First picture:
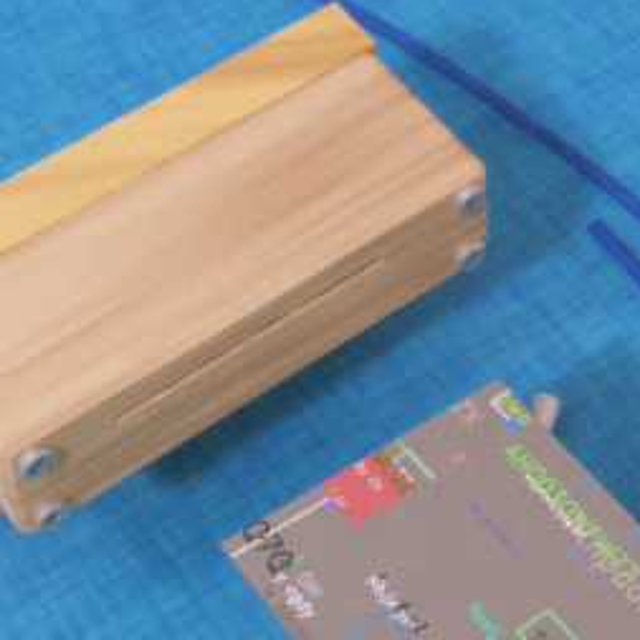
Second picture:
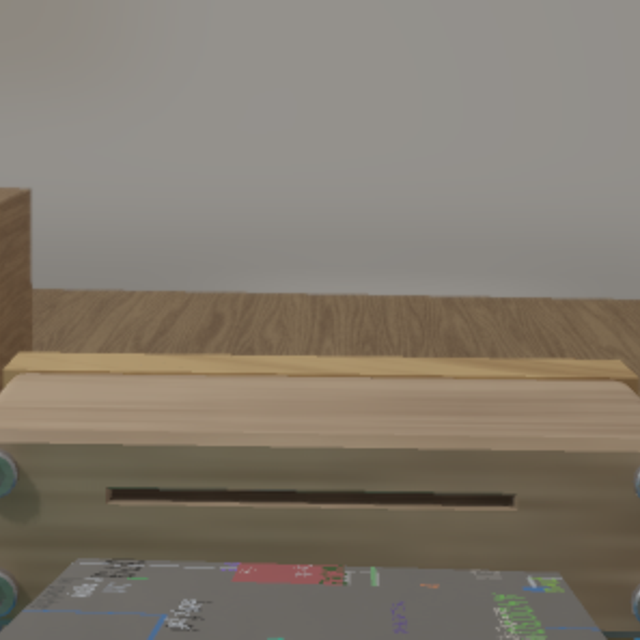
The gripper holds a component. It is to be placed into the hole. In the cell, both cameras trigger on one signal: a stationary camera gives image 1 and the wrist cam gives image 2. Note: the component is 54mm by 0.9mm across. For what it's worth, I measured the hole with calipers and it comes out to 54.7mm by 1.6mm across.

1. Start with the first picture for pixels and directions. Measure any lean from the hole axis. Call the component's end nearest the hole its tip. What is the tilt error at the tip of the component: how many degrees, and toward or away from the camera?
10° away from the camera
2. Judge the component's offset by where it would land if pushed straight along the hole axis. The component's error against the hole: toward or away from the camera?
Toward
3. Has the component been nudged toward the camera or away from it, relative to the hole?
Toward it
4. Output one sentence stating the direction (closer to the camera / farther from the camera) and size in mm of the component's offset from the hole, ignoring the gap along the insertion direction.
The component is 2.1 mm closer to the camera.
